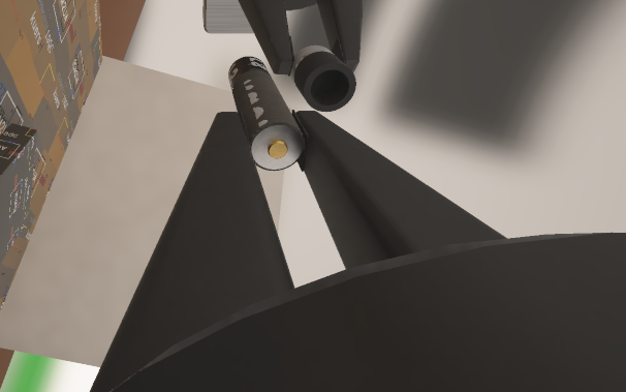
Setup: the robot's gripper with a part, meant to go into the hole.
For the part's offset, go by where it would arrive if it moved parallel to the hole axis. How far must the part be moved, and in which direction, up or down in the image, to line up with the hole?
7.7 mm down
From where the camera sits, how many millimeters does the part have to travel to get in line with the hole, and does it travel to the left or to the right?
32.8 mm, to the right
